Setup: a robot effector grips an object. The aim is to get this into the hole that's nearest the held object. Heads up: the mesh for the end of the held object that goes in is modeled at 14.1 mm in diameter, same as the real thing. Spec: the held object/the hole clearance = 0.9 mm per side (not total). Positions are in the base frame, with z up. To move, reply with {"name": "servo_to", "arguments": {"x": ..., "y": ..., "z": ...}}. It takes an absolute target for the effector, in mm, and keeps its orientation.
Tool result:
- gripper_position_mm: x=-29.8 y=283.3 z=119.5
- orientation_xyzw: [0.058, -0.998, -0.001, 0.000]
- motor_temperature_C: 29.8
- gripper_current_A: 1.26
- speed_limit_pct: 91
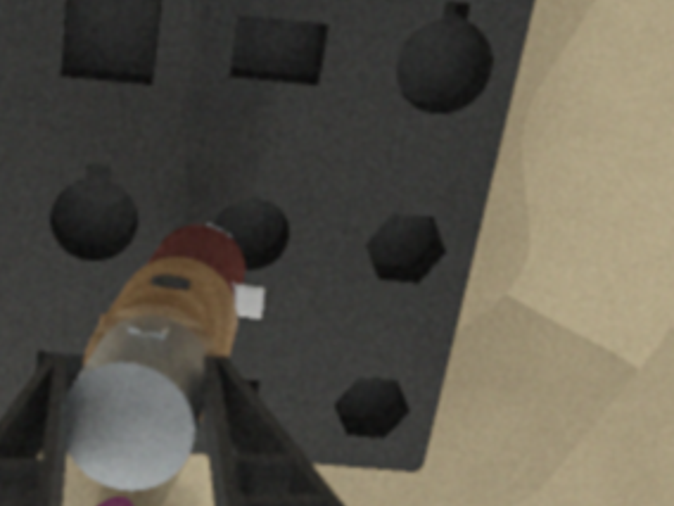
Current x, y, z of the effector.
x=-29.8 y=283.3 z=119.5
